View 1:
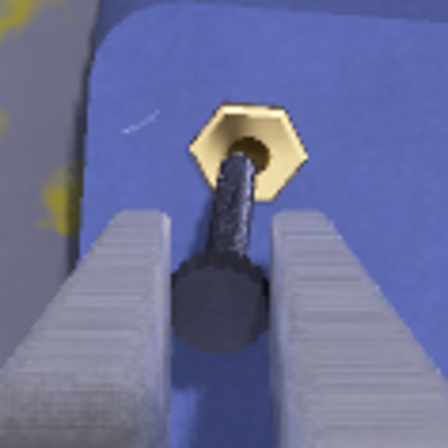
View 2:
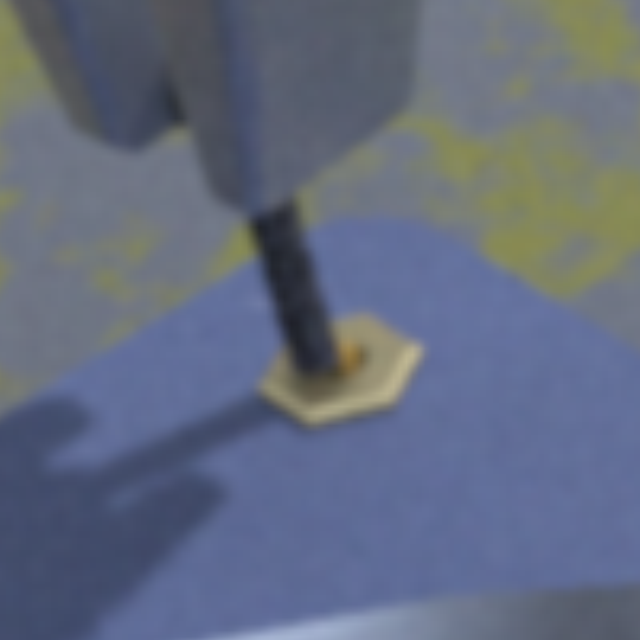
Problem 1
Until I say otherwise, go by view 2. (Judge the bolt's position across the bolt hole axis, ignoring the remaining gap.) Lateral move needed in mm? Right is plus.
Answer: 1.2 mm
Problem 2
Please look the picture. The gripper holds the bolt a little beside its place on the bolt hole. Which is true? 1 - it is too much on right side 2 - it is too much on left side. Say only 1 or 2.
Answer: 2
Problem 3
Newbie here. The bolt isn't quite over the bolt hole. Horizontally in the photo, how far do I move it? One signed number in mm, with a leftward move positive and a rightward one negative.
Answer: -1.2 mm
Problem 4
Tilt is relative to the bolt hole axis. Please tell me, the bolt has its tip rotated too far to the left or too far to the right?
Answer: Too far to the right.
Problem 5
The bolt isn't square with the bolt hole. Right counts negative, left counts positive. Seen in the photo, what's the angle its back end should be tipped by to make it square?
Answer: -3°
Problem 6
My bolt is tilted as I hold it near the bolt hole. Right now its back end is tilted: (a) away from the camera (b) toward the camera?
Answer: a
